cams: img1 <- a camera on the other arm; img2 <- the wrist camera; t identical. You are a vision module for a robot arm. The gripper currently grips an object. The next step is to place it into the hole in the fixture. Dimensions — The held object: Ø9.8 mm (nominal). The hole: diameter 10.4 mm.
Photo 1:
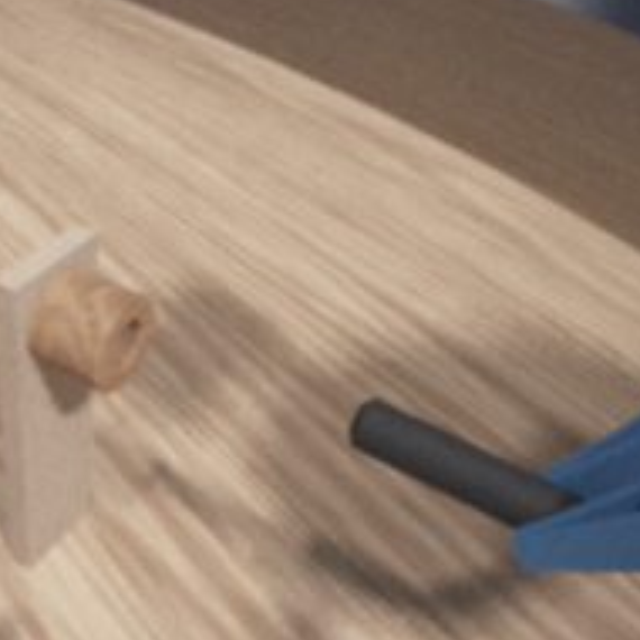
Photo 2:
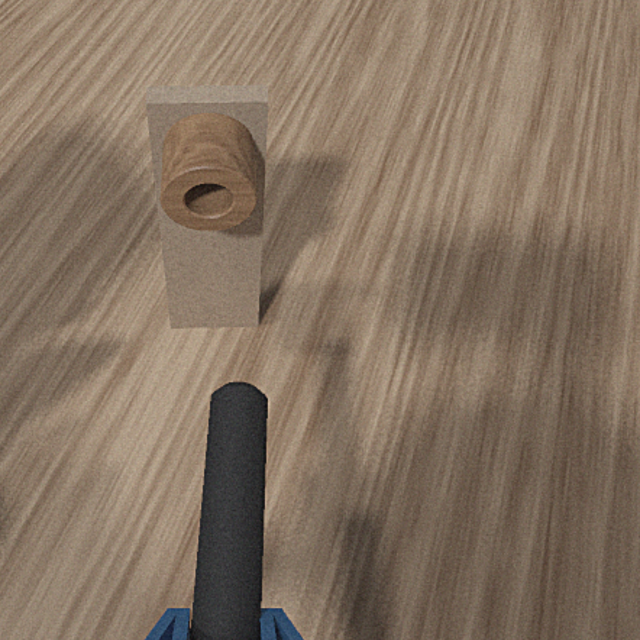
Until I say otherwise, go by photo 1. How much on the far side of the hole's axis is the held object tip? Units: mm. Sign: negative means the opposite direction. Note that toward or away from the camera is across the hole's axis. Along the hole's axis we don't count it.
+3

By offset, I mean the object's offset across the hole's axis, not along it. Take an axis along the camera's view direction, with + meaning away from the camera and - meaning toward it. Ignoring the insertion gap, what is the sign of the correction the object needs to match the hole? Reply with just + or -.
-

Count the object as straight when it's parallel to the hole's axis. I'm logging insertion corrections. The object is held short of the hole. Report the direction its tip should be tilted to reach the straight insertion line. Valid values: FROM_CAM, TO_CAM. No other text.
TO_CAM

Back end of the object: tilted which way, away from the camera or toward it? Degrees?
Toward the camera, 3.5°

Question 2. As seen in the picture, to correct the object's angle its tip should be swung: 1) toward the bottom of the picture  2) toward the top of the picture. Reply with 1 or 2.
1

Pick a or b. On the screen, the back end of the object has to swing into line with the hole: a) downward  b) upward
b
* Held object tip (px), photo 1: [356, 418]
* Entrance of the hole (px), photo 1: [127, 345]
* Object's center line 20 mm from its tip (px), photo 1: [456, 468]
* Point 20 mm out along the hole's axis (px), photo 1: [219, 386]
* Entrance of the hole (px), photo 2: [208, 201]
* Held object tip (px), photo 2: [239, 390]
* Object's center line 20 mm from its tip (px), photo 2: [232, 508]
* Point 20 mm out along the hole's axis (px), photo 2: [209, 277]
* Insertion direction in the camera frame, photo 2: [-0.02, -0.75, 0.66]
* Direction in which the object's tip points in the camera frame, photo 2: [0.06, -0.75, 0.66]
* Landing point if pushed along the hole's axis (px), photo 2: [233, 196]
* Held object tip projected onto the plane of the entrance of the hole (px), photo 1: [142, 326]

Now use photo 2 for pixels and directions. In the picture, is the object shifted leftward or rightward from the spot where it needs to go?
It's shifted rightward.

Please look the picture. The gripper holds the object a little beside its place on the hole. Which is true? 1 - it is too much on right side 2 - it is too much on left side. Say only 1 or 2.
1

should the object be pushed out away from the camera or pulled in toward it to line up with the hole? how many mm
pushed out away from the camera, 1 mm

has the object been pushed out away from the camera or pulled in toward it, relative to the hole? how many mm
pulled in toward the camera, 1 mm
